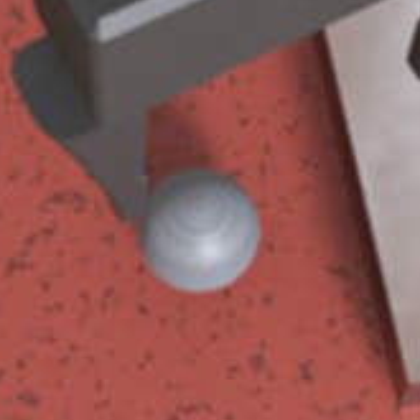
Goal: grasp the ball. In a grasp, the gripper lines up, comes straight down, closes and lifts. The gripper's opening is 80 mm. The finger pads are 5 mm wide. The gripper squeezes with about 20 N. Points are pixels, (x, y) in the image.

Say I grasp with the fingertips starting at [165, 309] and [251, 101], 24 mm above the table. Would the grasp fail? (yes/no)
no
